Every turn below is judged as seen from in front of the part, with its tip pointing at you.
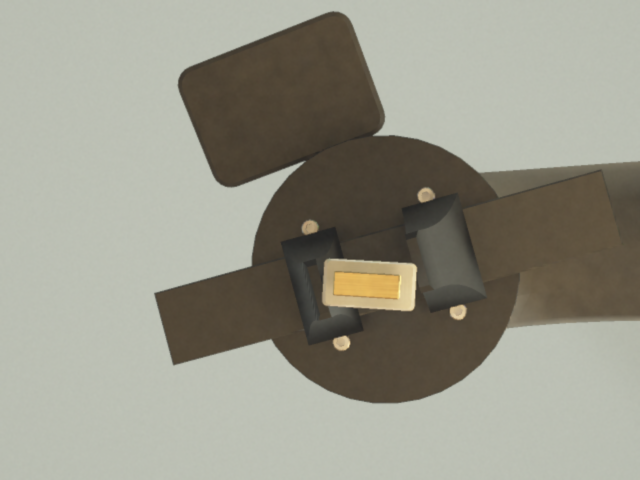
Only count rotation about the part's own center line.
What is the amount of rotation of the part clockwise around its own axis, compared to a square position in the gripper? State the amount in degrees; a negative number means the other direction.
19

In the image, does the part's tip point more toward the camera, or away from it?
toward
